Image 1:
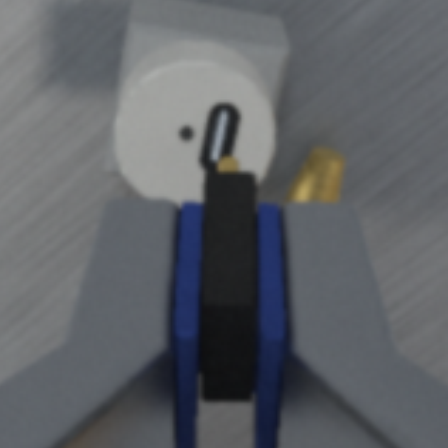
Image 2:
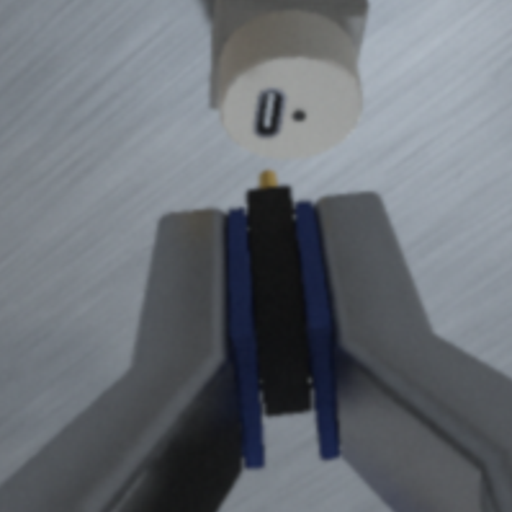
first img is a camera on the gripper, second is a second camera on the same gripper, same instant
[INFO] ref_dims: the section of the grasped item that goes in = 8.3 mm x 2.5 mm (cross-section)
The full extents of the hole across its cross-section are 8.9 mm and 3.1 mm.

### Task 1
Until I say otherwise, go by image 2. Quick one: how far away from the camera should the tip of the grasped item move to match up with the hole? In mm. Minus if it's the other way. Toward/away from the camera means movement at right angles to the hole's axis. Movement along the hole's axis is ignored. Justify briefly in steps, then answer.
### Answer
Image 2: leading end at (269, 195), hole at (269, 113)
Image 1: leading end at (228, 184), hole at (219, 138)
Let g be the gap along the axis, d the offset away from image 2's camera, and s the offset to the right in image 2
s ≈ -0.7 mm
In image 2 it looks 10.5 mm out along the axis: 0.7 g + 0.71 d = 10.5
In image 1 it looks 5.4 mm out along the axis: 0.35 g - 0.93 d - 0.11 s = 5.4
Solving: g = 15.1 mm, d = -0.1 mm
=> 0.1
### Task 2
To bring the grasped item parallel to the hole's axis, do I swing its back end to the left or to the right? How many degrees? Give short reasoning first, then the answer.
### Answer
Leading end at (269, 195)
20 mm back along its center line: (278, 305)
If it were straight, that would be at (275, 331)
The difference has a component of 4.4 px to the right
At about 8.62 px/mm, that's 4.4 / 8.62 = 0.5 mm
Its back end leans asin(0.5 / 20) = 1° that way, so its leading end points to the left
=> left, 1°
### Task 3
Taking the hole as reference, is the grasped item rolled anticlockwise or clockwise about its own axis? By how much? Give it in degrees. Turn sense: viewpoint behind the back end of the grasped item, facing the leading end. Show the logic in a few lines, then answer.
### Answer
Across its leading end, its midline runs from (259, 196) to (278, 194)
Matched to the hole, that would run from (259, 194) to (278, 195)
So it's rolled about 10° anticlockwise
=> anticlockwise, 10°
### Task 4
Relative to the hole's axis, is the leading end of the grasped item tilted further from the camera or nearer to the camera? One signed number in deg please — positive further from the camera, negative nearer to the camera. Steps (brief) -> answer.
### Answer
Leading end at (269, 195)
20 mm back along its center line: (278, 305)
If it were straight, that would be at (275, 331)
The difference has a component of 22.4 px nearer to the camera
At about 5.49 px/mm, that's 22.4 / 5.49 = 4.1 mm
Its back end leans asin(4.1 / 20) = 12° that way, so its leading end points further from the camera
=> 12
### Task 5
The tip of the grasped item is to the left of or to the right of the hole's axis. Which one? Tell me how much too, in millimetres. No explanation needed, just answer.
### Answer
left, 0.7 mm
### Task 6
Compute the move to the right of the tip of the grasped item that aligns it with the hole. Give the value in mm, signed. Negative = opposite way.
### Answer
0.7
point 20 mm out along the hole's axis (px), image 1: (224, 200)
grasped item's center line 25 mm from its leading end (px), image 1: (227, 326)
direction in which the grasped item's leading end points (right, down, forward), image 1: [0.05, -0.60, 0.80]
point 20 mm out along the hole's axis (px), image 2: (275, 226)
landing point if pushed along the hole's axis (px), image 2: (264, 113)
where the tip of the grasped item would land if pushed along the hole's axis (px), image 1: (224, 139)
